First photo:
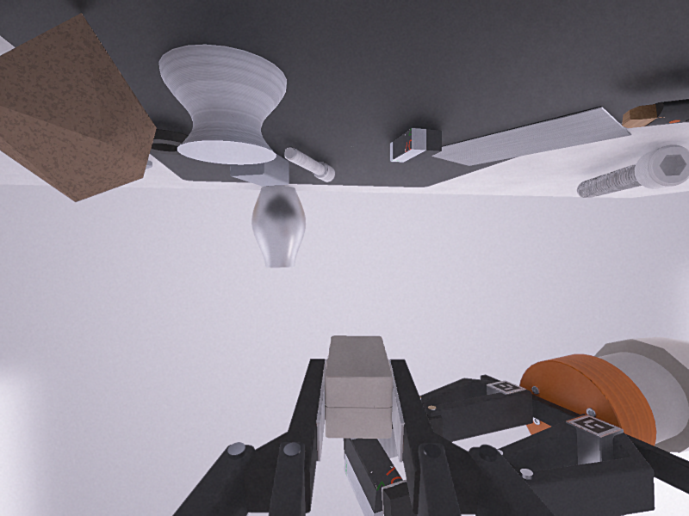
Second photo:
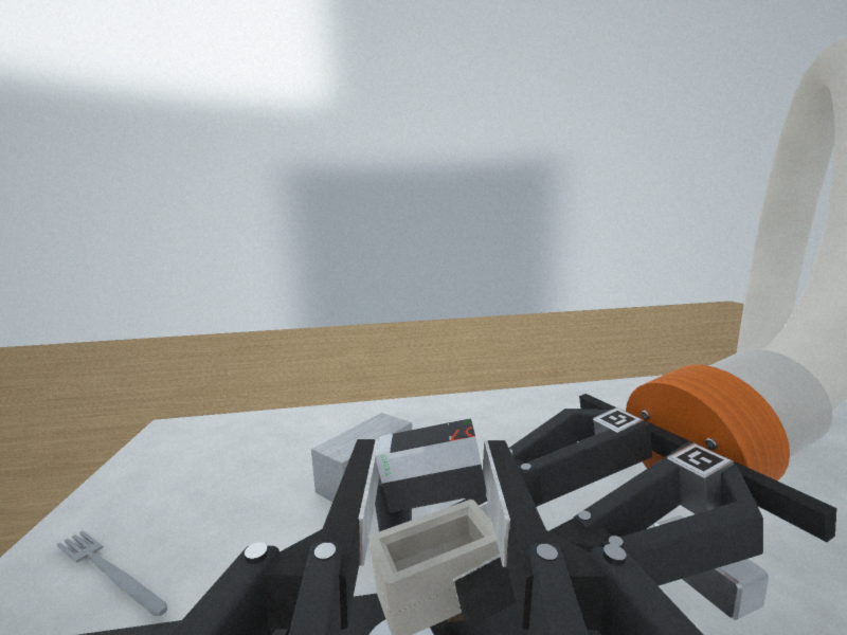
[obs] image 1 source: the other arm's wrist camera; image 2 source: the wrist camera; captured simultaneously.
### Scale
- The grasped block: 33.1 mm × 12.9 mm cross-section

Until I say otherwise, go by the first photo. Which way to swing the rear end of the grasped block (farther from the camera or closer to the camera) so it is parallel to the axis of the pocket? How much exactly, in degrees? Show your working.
Leading end at (373, 455)
20 mm back along its center line: (369, 492)
If it were straight, that would be at (372, 496)
The difference has a component of 3.3 px farther from the camera
At about 1.75 px/mm, that's 3.3 / 1.75 = 1.9 mm
Its rear end leans asin(1.9 / 20) = 5° that way, so its leading end points closer to the camera
Answer: 5° closer
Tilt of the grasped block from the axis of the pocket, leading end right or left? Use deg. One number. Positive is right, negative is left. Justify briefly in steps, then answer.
Leading end at (373, 455)
20 mm back along its center line: (369, 492)
If it were straight, that would be at (372, 496)
The difference has a component of 2.7 px left
At about 2.21 px/mm, that's 2.7 / 2.21 = 1.2 mm
Its rear end leans asin(1.2 / 20) = 3° that way, so its leading end points right
Answer: 3
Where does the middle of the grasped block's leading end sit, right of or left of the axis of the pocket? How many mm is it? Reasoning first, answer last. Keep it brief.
Leading end at (373, 455), pocket at (357, 405)
Gap along the axis ≈ 23.1 mm
Pushed straight in, it lands at (374, 406)
Its miss has a component of 17.0 px right
Scale that way ≈ 2.28 px/mm
Offset = 17.0 / 2.28 = 7.5 mm
Answer: 7.5 mm right
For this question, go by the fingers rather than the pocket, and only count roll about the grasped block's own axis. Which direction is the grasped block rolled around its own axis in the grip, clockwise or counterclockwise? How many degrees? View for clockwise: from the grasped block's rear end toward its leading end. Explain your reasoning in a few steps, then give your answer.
Across its leading end, its midline runs from (361, 458) to (385, 452)
Square in the fingers, that would run from (361, 458) to (385, 452)
So it's rolled about 0°
Answer: 0°
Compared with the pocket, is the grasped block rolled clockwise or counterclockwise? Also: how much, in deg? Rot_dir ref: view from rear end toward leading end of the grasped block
22° clockwise
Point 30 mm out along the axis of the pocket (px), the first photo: (356, 468)
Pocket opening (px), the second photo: (434, 536)
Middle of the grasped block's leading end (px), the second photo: (437, 492)
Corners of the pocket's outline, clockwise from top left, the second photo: (385, 540), (466, 510), (484, 532), (396, 567)
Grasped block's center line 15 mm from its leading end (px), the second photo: (428, 453)
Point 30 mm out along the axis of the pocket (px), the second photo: (427, 464)
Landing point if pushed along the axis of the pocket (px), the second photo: (443, 549)
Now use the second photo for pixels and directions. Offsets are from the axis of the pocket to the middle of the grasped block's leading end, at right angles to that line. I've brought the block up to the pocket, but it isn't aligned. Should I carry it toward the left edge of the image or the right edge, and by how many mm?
The left edge, 2.7 mm
